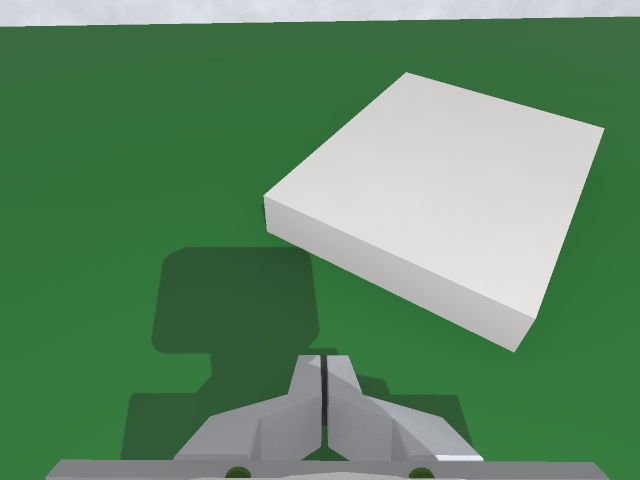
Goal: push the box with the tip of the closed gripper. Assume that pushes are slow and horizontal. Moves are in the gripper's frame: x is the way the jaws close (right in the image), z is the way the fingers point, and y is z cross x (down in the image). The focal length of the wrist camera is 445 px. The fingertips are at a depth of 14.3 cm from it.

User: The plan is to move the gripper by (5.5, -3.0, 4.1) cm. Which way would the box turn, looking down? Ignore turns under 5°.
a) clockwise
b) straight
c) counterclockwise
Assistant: c
